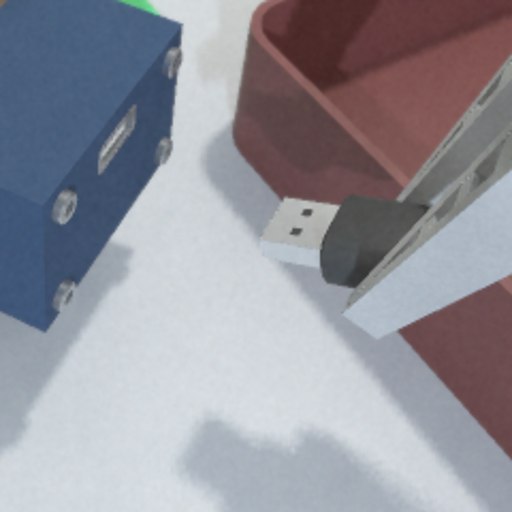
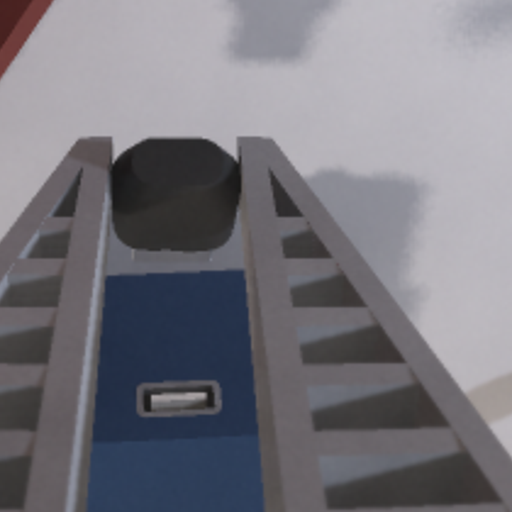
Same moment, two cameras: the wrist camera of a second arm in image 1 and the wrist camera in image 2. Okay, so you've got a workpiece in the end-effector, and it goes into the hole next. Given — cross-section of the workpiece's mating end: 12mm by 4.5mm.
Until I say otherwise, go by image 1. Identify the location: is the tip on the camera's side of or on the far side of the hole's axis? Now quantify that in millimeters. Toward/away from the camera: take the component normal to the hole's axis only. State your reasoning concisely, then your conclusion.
Image 1: tip at (273, 226), hole at (117, 139)
Image 2: tip at (171, 249), hole at (178, 398)
Let g be the gap along the axis, d the offset away from image 1's camera, and s the offset downward in image 1
s ≈ 4.0 mm
In image 1 it looks 32.0 mm out along the axis: 0.95 g + 0.3 d = 32.0
In image 2 it looks -1.2 mm across the axis (right is positive): -0.7 d + 0.72 s = -1.2
Solving: g = 31.8 mm, d = 5.8 mm
=> Far side, 5.8 mm
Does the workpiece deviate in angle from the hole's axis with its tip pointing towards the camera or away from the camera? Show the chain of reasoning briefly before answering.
If it were straight, the workpiece would be seen about 82° from end-on
It's seen about 67° from end-on
Its tail end leans 82 - 67 = 15° towards the camera, so its tip points away from the camera
=> Away
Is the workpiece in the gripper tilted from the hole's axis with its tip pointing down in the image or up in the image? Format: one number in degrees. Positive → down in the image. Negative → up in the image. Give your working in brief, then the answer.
Tip at (273, 226)
20 mm back along its center line: (382, 245)
If it were straight, that would be at (380, 270)
The difference has a component of 24.0 px up in the image
At about 5.83 px/mm, that's 24.0 / 5.83 = 4.1 mm
Its tail end leans asin(4.1 / 20) = 12° that way, so its tip points down in the image
=> 12
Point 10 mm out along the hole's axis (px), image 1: (166, 158)
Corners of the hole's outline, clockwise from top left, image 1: (133, 109), (132, 127), (100, 169), (101, 151)
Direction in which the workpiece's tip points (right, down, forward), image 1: [-0.86, -0.10, 0.51]
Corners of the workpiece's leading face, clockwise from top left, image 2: (132, 234), (209, 236), (209, 263), (132, 262)
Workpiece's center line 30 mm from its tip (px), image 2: (177, 166)
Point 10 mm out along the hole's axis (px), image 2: (178, 366)
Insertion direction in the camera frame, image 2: [0.00, 0.69, 0.72]
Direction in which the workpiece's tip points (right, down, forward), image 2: [-0.03, 0.41, 0.91]
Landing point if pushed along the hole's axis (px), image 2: (171, 365)
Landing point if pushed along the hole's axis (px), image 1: (117, 162)
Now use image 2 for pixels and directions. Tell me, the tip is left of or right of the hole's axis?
Left
